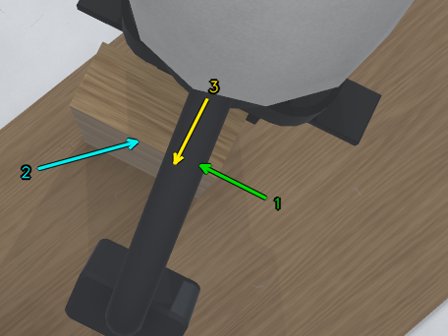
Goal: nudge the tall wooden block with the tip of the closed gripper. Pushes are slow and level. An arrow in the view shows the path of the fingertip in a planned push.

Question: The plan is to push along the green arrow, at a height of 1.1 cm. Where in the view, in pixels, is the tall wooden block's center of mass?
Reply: [155, 129]

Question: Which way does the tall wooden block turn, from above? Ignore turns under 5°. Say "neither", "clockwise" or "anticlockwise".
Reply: neither
